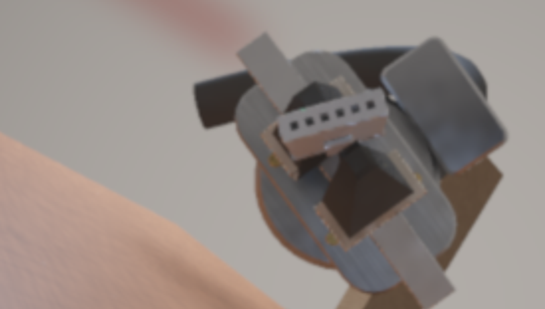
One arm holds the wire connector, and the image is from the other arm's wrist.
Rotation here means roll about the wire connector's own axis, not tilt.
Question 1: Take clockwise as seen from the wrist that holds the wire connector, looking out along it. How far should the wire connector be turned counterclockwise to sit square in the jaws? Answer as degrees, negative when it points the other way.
-21

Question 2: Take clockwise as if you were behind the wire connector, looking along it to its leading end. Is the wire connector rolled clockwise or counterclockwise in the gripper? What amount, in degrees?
counterclockwise, 21 degrees
